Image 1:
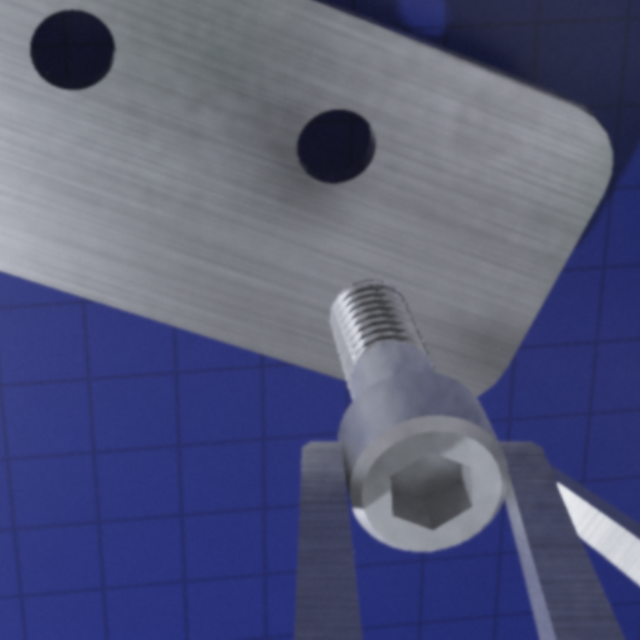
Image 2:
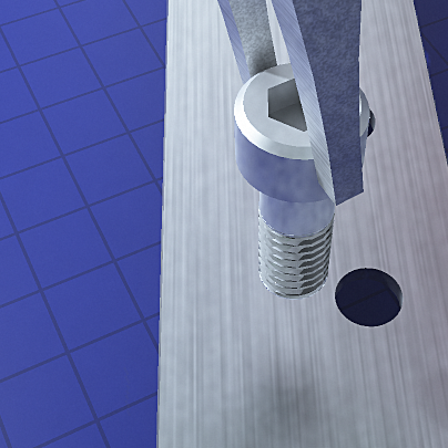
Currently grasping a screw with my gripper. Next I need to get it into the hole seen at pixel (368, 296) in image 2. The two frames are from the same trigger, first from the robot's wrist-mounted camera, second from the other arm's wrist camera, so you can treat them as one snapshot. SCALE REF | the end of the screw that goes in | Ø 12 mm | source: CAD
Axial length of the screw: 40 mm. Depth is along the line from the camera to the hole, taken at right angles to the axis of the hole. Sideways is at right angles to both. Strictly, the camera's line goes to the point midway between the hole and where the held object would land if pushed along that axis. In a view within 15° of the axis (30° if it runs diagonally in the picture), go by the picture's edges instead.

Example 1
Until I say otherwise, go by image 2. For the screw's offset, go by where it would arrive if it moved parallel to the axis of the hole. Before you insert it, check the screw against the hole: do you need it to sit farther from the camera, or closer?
Farther

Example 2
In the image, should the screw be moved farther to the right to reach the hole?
Yes

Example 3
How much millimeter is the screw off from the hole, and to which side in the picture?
13.9 mm to the left

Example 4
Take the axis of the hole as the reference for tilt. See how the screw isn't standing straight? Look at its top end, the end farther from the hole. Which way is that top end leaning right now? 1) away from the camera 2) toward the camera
1

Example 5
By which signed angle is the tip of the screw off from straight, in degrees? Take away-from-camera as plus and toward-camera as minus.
-2°
